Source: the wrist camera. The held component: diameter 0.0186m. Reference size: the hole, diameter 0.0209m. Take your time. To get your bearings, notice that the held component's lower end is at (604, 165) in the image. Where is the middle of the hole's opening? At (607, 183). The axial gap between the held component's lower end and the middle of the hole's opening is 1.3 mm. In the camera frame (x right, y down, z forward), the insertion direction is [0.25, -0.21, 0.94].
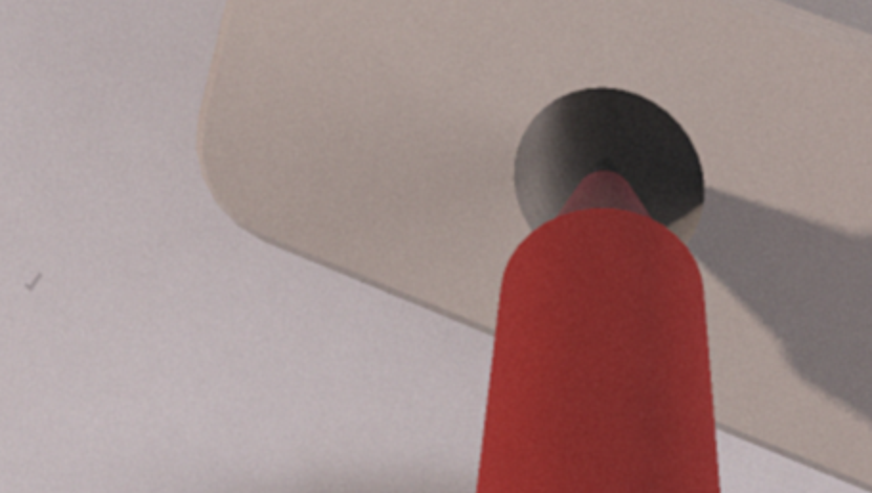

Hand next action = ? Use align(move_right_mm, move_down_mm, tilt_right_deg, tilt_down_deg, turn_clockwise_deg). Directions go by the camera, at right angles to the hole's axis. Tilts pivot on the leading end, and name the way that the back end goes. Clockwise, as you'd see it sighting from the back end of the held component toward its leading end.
align(0.0, 2.3, -14, -11, 0)
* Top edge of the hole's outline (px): (607, 87)
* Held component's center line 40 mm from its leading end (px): (600, 394)
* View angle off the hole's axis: 23°
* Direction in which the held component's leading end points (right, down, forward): [0.00, -0.41, 0.91]
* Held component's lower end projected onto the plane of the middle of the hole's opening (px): (608, 162)
